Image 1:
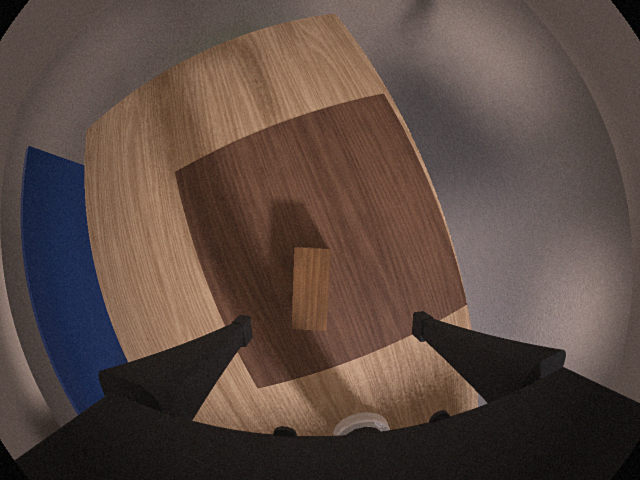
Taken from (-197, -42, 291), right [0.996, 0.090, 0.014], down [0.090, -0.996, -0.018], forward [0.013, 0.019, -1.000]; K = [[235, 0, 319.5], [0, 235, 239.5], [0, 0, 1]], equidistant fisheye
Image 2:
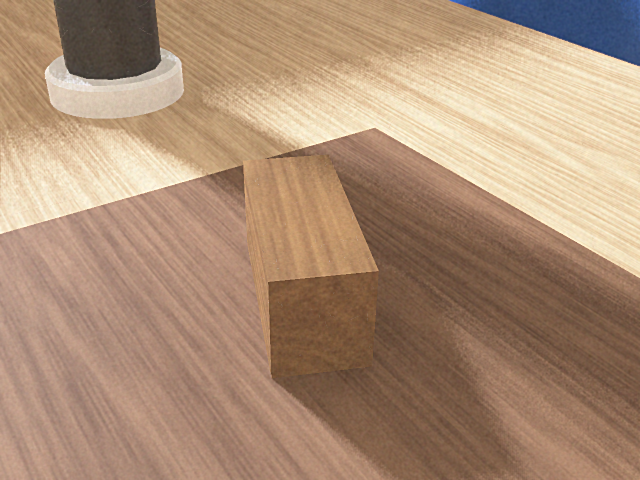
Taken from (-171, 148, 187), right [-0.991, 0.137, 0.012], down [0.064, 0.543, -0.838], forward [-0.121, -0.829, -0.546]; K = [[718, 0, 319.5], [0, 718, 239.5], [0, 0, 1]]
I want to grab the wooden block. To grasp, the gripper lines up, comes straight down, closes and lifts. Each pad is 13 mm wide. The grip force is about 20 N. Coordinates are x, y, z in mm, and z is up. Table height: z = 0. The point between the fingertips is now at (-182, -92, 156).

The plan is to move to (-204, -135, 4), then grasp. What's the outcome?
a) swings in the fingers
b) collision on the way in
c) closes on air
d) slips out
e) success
e

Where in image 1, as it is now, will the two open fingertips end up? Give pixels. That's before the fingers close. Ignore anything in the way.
(265, 316) and (344, 316)

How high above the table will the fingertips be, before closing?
4 mm

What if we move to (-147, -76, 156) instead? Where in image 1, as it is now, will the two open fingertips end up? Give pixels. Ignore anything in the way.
(310, 310) and (460, 300)

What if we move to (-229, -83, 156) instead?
(186, 301) and (342, 307)

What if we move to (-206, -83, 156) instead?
(216, 308) and (379, 310)

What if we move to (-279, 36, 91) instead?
(191, 158) and (290, 150)
